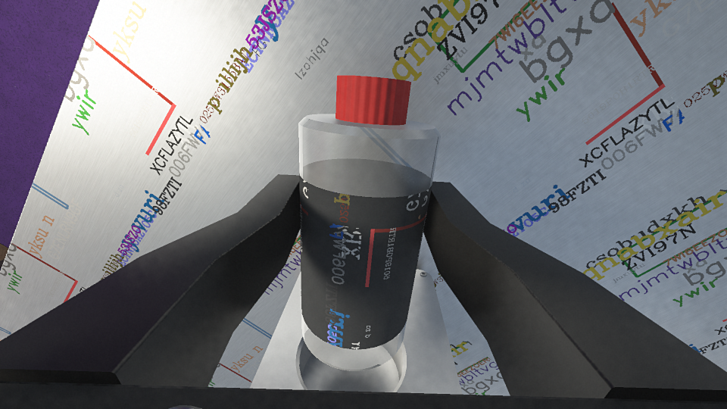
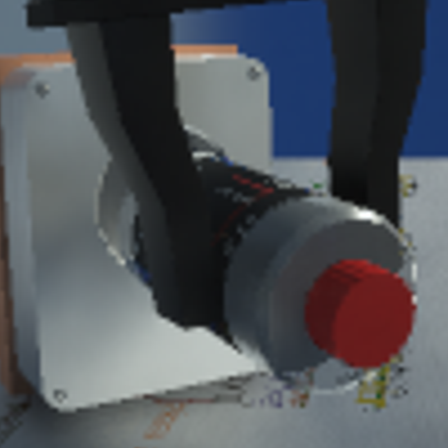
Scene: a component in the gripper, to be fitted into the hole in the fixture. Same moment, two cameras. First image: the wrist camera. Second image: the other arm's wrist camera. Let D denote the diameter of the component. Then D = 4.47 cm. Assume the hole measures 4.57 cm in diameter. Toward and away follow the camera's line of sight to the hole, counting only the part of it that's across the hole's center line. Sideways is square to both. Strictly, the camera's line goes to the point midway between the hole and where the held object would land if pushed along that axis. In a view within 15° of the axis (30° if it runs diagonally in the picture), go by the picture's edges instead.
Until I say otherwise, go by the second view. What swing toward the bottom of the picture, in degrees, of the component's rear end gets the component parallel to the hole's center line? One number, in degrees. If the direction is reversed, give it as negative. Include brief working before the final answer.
Leading end at x=183, y=223
50 mm back along its center line: x=264, y=265
If it were straight, that would be at x=268, y=257
The difference has a component of 8.7 px toward the bottom of the picture
At about 3.85 px/mm, that's 8.7 / 3.85 = 2.3 mm
Its rear end leans asin(2.3 / 50) = 3° that way, so its leading end points toward the top of the picture
Answer: -3

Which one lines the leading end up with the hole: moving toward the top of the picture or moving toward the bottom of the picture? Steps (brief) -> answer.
Leading end at x=183, y=223, hole at x=168, y=201
Gap along the axis ≈ 10.1 mm
Pushed straight in, it lands at x=169, y=217
Its miss has a component of 14.4 px toward the bottom of the picture
Scale that way ≈ 3.21 px/mm
Offset = 14.4 / 3.21 = 4.5 mm
Answer: Up

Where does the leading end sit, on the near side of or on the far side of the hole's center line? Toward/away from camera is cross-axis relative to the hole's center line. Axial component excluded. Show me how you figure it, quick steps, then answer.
The second view: leading end at x=183, y=223, hole at x=168, y=201
The first view: leading end at x=353, y=325, hole at x=351, y=351
Let g be the gap along the axis, d the offset away from the second view's camera, and s the offset downward in the second view
s ≈ 4.5 mm
In the second view it looks 6.7 mm out along the axis: 0.46 g + 0.89 d - 0.01 s = 6.7
In the first view it looks 0.1 mm across the axis (right is positive): -0.87 d + 0.49 s = 0.1
Solving: g = 10.0 mm, d = 2.4 mm
Answer: Far side
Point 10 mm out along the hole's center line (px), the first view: x=352, y=336
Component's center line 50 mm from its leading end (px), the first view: x=361, y=225
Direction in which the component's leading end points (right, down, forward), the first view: [-0.08, 0.92, 0.38]
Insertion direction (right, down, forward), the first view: [-0.05, 0.91, 0.42]
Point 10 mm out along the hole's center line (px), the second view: x=182, y=206
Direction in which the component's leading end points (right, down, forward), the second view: [-0.42, -0.13, 0.90]
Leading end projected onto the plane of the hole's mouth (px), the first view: x=352, y=341
